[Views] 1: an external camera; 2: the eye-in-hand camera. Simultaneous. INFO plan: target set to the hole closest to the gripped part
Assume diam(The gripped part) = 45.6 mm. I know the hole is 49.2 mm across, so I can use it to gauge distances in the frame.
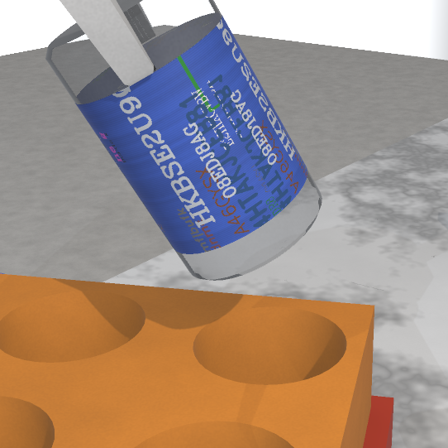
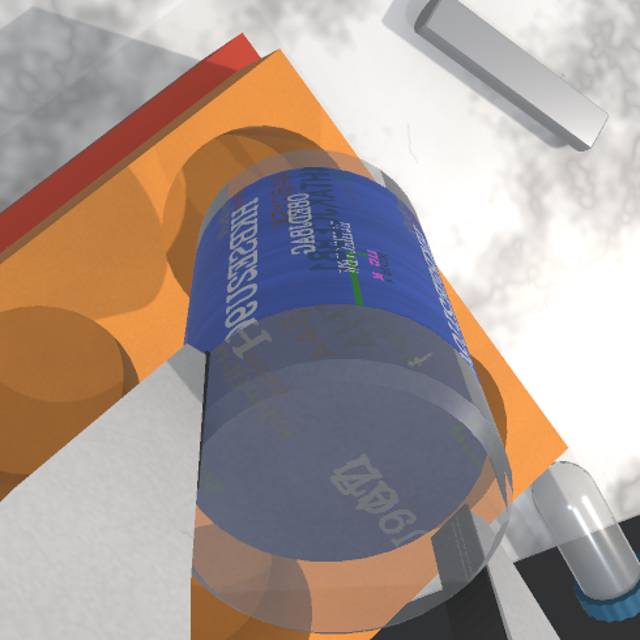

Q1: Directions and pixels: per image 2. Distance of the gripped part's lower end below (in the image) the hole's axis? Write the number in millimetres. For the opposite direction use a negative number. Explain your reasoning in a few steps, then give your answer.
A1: Leading end at (309, 250), hole at (262, 226)
Gap along the axis ≈ 38.0 mm
Pushed straight in, it lands at (260, 241)
Its miss has a component of 14.6 px toward the bottom of the picture
Scale that way ≈ 4.12 px/mm
Offset = 14.6 / 4.12 = 3.5 mm
Answer: 3.5
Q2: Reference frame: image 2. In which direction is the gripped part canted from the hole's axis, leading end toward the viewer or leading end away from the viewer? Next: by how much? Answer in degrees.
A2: 11 deg away
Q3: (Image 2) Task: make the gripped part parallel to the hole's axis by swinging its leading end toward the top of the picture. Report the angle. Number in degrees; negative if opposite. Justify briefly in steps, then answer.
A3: Leading end at (309, 250)
50 mm back along its center line: (325, 397)
If it were straight, that would be at (413, 270)
The difference has a component of 141.0 px toward the bottom of the picture
At about 6.57 px/mm, that's 141.0 / 6.57 = 21.5 mm
Its tail end leans asin(21.5 / 50) = 25° that way, so its leading end points toward the top of the picture
Answer: -25
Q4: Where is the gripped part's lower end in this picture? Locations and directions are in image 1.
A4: (257, 235)
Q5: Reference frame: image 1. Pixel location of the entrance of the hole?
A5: (270, 342)
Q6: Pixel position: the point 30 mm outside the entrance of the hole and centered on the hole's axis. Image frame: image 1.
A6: (268, 257)
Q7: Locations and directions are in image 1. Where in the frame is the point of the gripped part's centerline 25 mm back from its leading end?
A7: (215, 166)
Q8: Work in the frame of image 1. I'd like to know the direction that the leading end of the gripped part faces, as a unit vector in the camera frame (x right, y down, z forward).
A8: [0.46, 0.77, 0.44]
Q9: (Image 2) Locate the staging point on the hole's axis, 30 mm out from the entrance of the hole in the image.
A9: (300, 232)
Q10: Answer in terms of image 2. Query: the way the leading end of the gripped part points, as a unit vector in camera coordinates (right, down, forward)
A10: [0.00, -0.41, 0.91]
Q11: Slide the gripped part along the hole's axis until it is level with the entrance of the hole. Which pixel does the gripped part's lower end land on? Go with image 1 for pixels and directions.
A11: (260, 345)
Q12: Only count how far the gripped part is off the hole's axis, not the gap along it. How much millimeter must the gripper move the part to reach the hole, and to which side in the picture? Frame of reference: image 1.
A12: 3.1 mm to the right
